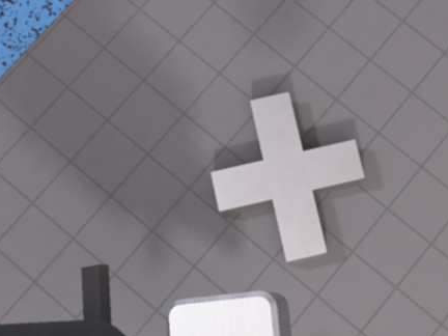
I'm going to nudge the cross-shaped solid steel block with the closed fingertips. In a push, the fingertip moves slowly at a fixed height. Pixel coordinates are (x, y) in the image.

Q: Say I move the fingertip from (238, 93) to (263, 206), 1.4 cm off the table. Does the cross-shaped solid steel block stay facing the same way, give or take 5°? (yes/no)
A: no
